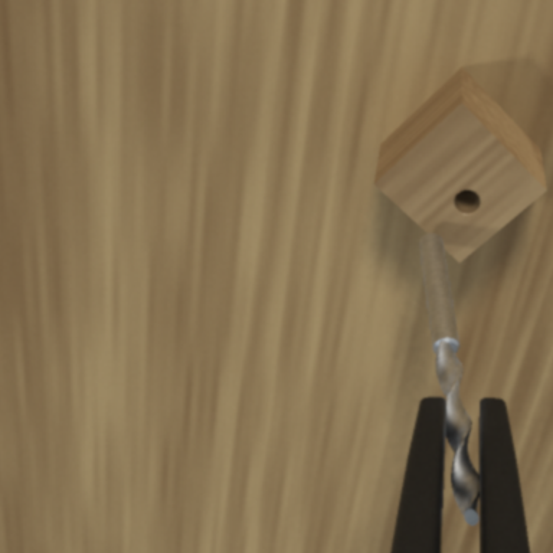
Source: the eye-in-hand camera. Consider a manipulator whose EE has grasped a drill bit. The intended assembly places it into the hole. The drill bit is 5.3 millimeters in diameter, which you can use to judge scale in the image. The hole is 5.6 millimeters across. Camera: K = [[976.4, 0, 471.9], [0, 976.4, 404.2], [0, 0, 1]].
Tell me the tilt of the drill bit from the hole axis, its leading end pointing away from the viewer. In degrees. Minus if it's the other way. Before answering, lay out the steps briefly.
Leading end at (430, 241)
50 mm back along its center line: (457, 421)
If it were straight, that would be at (423, 380)
The difference has a component of 45.1 px away from the viewer
At about 4.4 px/mm, that's 45.1 / 4.4 = 10.2 mm
Its tail end leans asin(10.2 / 50) = 12° that way, so its leading end points toward the viewer
So: -12

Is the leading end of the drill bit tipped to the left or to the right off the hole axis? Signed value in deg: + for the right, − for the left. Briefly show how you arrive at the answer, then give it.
Leading end at (430, 241)
50 mm back along its center line: (457, 421)
If it were straight, that would be at (423, 380)
The difference has a component of 34.4 px to the right
At about 5.58 px/mm, that's 34.4 / 5.58 = 6.2 mm
Its tail end leans asin(6.2 / 50) = 7° that way, so its leading end points to the left
So: -7

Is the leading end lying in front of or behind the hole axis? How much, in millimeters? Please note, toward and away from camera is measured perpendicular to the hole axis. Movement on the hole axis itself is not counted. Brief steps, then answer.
Leading end at (430, 241), hole at (467, 202)
Gap along the axis ≈ 3.4 mm
Pushed straight in, it lands at (431, 233)
Its miss has a component of 32.2 px away from the viewer
Scale that way ≈ 4.18 px/mm
Offset = 32.2 / 4.18 = 7.7 mm
So: Behind, 7.7 mm
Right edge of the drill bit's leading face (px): (440, 240)
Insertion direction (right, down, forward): [-0.01, -0.62, 0.79]
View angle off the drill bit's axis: 41°
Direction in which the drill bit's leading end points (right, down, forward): [-0.12, -0.76, 0.63]
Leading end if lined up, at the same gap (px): (467, 209)
